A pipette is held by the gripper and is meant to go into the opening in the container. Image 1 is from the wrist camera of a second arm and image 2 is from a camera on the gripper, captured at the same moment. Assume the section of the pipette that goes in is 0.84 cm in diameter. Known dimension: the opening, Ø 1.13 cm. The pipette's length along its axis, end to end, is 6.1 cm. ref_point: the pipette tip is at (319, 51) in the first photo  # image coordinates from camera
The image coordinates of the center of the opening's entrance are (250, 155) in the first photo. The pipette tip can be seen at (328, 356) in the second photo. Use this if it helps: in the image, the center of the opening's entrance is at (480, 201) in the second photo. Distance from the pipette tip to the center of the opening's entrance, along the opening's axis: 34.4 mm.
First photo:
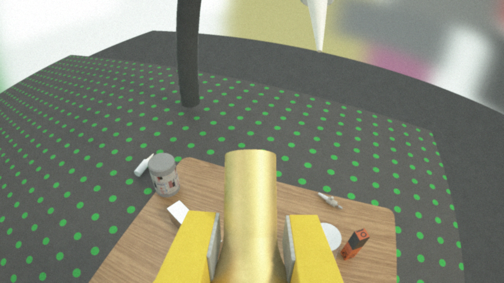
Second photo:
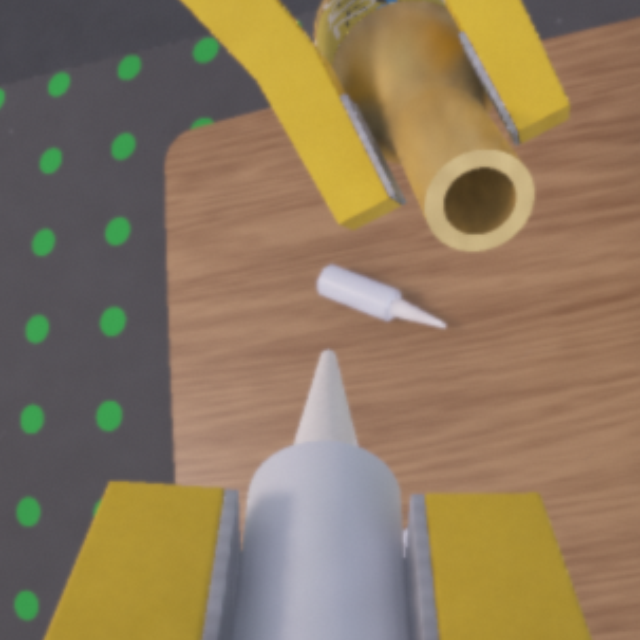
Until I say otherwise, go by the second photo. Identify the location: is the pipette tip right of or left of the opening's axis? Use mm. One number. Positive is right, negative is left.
-25.5
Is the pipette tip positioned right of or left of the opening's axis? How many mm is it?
left, 25.5 mm
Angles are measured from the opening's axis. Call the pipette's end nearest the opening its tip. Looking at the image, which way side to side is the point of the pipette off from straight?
Right
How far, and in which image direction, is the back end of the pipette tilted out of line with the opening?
5.7° to the left
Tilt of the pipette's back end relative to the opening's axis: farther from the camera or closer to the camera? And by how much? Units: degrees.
closer, 6.5 degrees
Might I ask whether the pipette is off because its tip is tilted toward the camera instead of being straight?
No
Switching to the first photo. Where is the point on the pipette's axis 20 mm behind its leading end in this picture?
(317, 8)
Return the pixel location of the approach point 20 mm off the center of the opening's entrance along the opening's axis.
(250, 101)
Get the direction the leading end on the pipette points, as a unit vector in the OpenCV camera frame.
[-0.08, 0.98, -0.16]
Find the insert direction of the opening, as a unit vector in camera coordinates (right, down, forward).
[0.00, 0.96, -0.28]
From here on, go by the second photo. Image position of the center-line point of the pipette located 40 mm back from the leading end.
(321, 607)
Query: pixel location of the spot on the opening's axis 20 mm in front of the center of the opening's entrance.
(517, 269)
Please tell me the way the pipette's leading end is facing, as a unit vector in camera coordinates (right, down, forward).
[0.00, -0.38, 0.92]
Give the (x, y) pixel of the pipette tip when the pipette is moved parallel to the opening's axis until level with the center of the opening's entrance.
(300, 218)
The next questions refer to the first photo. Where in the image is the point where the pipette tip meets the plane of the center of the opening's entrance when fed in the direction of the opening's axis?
(331, 146)
